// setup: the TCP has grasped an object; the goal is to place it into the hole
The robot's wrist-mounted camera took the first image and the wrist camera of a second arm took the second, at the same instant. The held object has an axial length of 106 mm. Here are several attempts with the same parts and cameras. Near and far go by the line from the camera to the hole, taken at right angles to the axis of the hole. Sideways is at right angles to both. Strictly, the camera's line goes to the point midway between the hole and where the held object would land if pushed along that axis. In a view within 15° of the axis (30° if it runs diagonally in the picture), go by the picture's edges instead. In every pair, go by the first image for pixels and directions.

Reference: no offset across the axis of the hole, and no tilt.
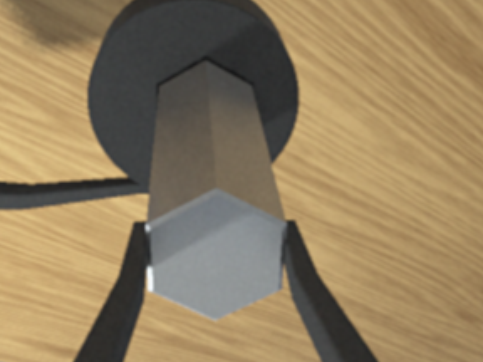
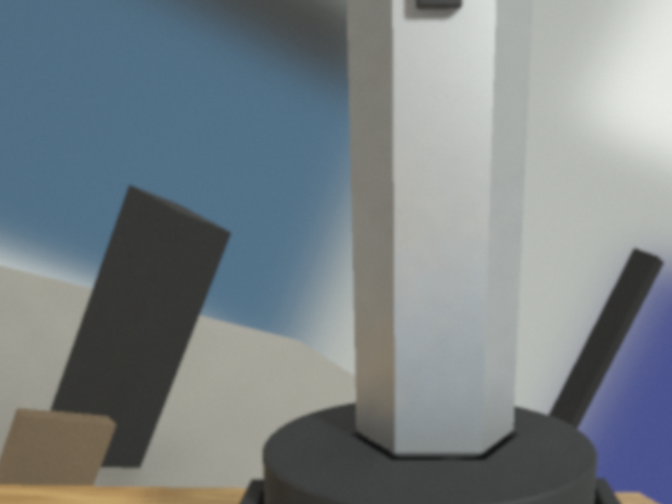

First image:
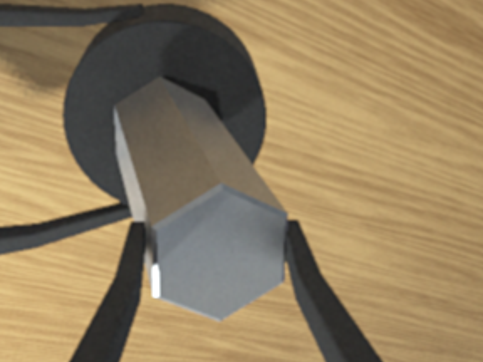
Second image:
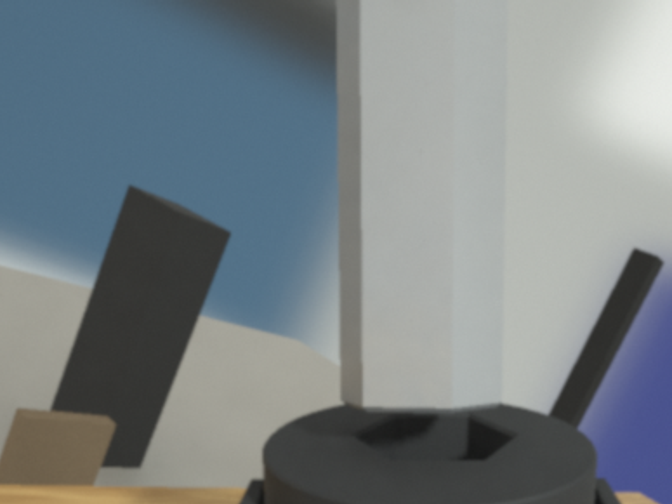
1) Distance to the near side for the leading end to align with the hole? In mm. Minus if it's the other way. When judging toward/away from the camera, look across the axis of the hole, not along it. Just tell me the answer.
-2
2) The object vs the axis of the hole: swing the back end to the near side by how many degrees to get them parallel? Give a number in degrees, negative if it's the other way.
-3
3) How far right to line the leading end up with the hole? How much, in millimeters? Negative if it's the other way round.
7
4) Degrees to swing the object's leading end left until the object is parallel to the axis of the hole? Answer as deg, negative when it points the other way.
-11
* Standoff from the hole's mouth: 10 mm

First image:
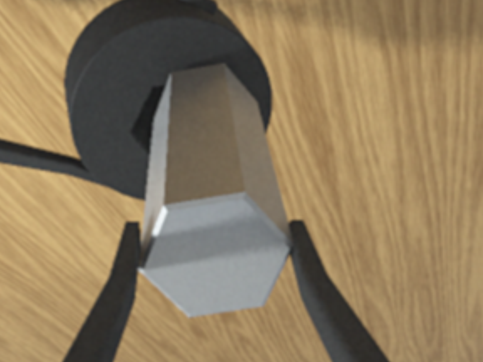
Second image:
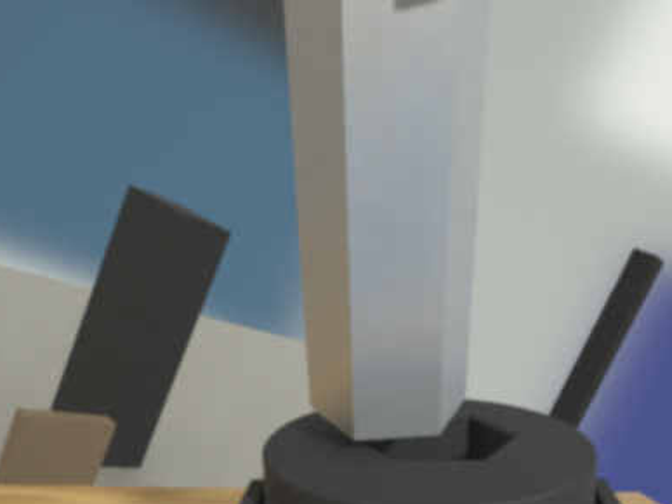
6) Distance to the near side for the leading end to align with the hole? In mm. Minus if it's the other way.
-6
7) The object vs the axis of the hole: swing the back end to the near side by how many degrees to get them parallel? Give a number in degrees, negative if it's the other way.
-10
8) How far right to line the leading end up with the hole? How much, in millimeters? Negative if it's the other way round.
-11
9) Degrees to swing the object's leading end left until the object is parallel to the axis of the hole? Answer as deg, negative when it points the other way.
9
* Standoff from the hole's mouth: 7 mm

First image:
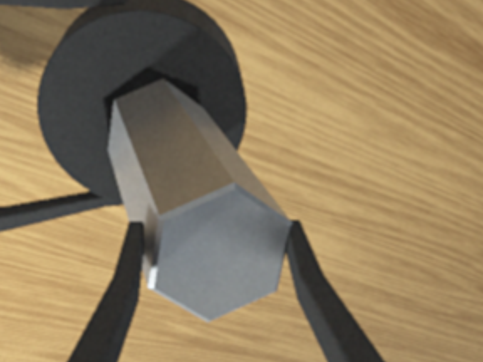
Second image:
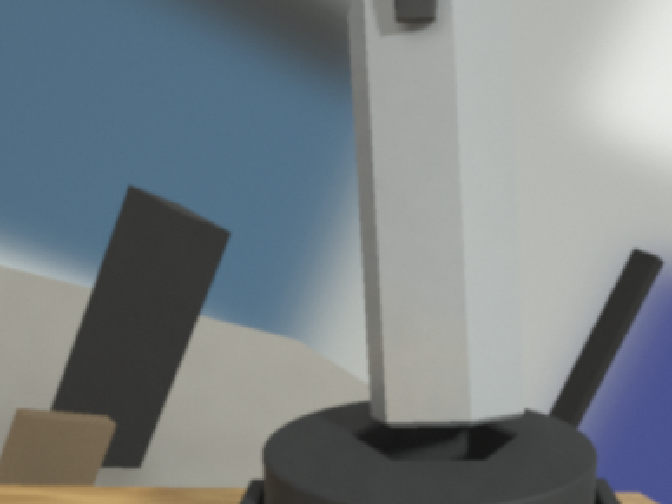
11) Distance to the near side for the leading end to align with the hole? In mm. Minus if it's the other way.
3
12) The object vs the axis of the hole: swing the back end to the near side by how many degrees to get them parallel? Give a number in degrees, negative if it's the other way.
-6
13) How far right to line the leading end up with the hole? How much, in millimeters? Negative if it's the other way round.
-1
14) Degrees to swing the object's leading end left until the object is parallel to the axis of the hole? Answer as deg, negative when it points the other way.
-11
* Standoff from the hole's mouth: 4 mm

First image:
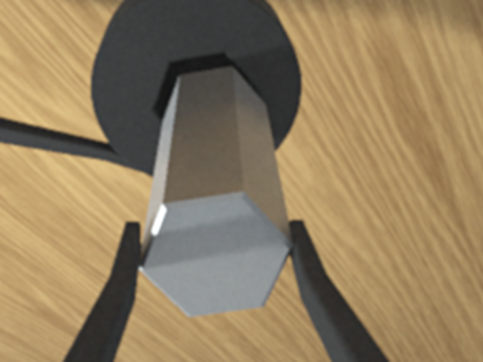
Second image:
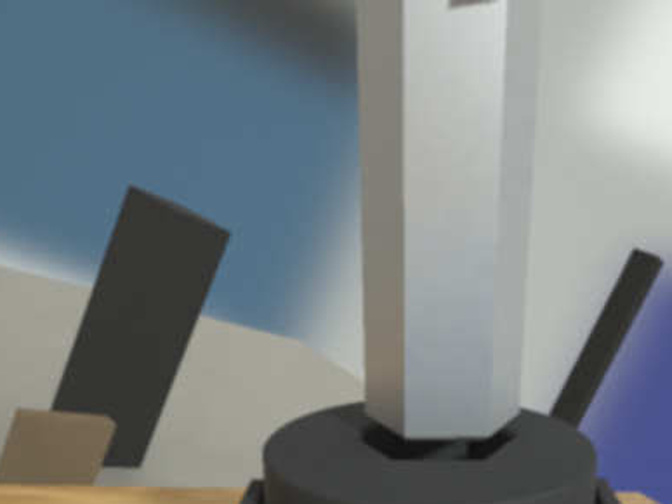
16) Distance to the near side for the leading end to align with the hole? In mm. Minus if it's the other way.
4
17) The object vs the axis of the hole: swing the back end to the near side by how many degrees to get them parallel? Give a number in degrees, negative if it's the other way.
-1
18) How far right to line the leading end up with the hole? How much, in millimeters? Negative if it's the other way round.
-3
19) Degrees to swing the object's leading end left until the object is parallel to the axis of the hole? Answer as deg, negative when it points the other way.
2
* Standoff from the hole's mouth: 4 mm

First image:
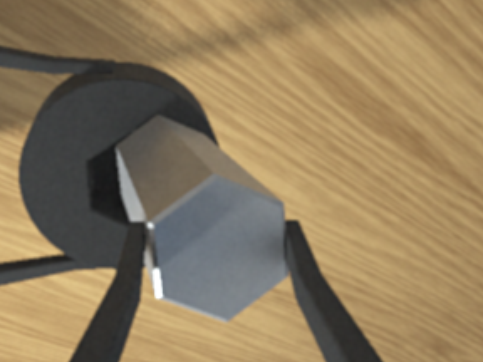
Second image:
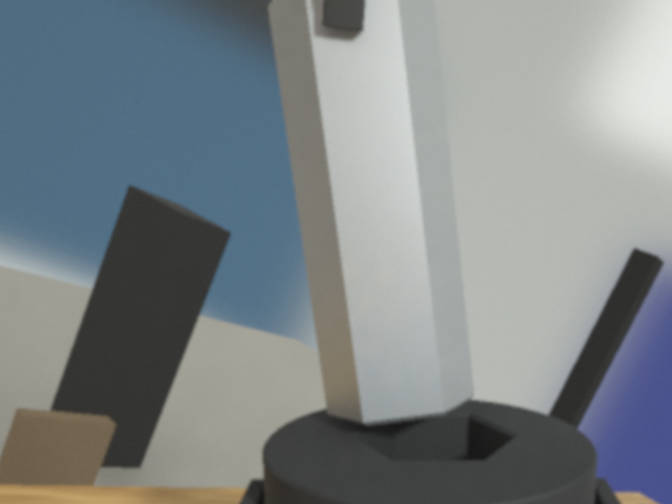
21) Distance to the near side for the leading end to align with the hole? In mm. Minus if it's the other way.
-8
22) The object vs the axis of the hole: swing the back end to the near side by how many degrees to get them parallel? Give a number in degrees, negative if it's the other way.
-7
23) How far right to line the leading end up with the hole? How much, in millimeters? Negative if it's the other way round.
-12
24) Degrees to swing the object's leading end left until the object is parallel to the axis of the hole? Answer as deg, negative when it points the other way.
-6
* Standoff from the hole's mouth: 4 mm
